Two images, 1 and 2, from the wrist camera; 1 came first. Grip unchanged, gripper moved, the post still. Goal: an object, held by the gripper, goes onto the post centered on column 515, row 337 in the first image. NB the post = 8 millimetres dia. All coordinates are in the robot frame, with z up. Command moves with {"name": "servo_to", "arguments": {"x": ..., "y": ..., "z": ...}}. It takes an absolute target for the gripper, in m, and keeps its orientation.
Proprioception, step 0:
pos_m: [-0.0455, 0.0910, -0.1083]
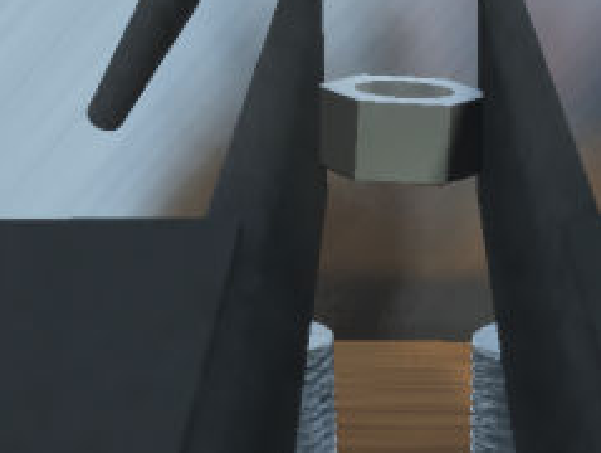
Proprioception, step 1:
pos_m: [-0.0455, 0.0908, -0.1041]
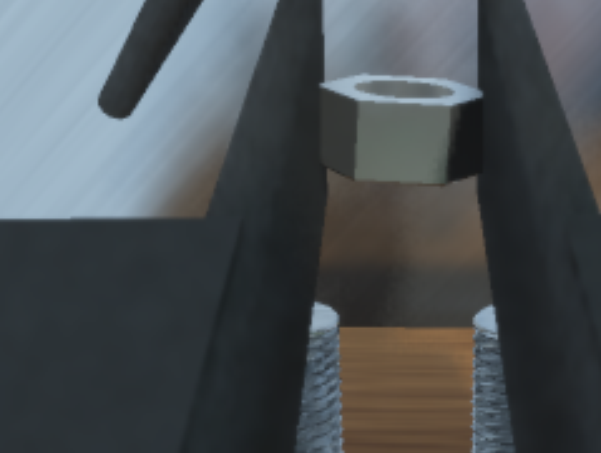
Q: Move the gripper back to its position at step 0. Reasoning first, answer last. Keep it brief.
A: Now at [-0.0455, 0.0908, -0.1041]
Move by [0.0000, 0.0002, -0.0042]
x: -0.0455 + 0.0000 = -0.0455
y: 0.0908 + 0.0002 = 0.0910
z: -0.1041 - 0.0042 = -0.1083
=> {"name": "servo_to", "arguments": {"x": -0.0455, "y": 0.0910, "z": -0.1083}}
